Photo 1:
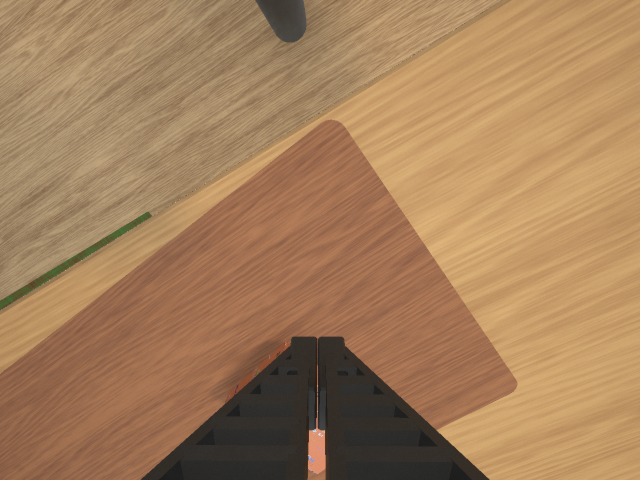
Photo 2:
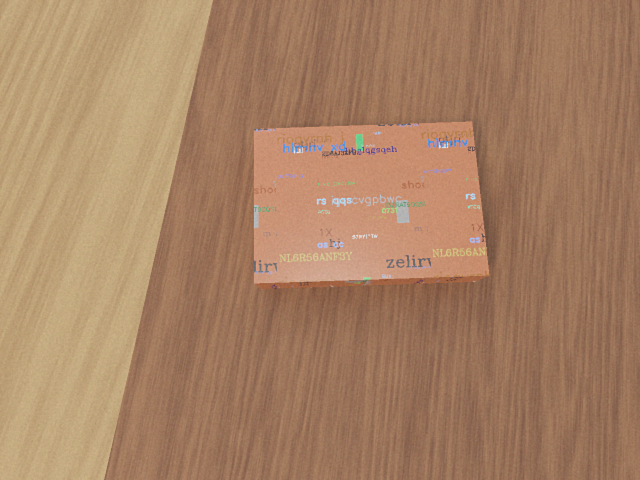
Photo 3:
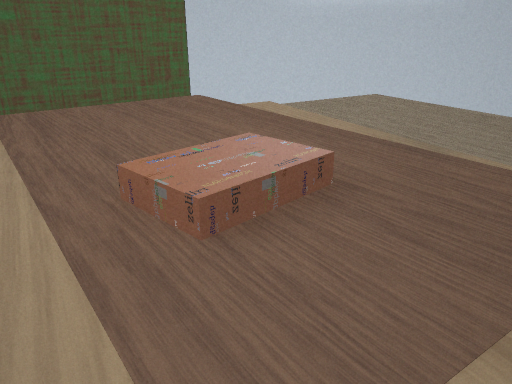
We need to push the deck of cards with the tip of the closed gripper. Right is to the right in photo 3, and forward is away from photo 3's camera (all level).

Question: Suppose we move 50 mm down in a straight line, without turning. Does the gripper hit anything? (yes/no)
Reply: no
